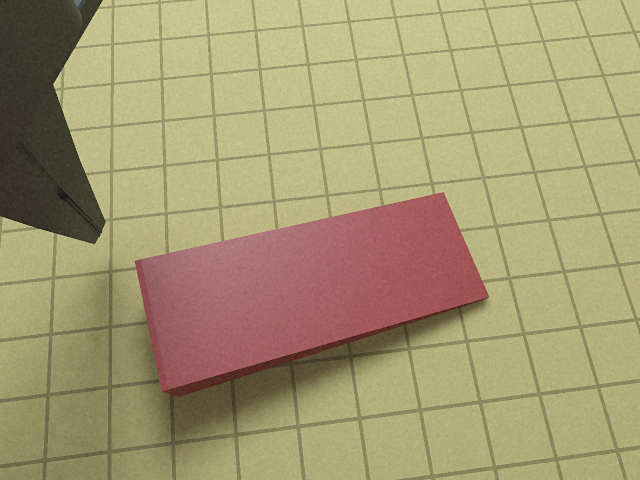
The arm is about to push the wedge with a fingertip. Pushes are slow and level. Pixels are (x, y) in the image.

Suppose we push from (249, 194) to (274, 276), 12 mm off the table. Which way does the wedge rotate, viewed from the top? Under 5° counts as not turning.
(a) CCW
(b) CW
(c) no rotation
c
